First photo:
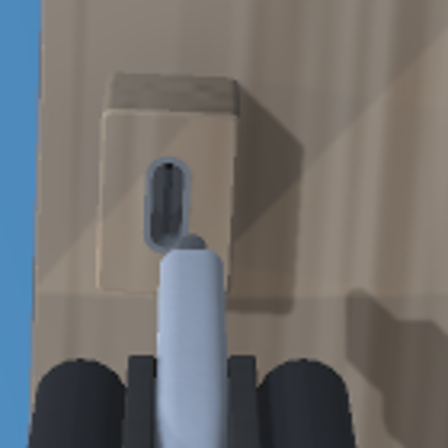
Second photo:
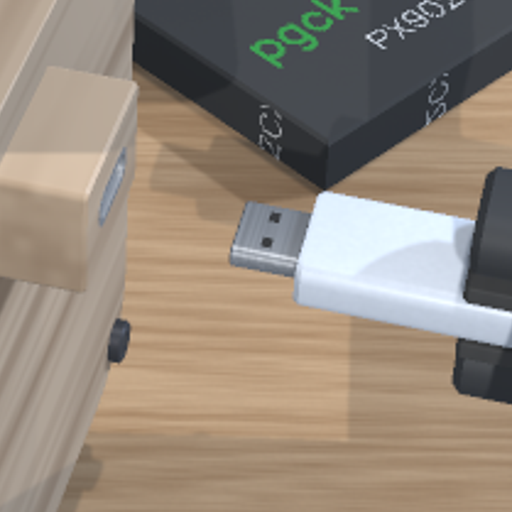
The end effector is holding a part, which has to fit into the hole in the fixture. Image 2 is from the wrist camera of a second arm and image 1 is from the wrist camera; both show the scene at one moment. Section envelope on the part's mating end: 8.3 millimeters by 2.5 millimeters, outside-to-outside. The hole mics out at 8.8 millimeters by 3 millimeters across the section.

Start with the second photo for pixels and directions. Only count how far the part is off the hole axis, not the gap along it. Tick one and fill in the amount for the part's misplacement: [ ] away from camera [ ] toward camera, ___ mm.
Away from camera, 1.5 mm
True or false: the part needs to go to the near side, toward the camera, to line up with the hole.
True
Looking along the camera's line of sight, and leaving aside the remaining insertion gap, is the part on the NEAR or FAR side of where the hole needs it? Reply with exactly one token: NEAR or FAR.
FAR
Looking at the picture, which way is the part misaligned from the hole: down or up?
Down
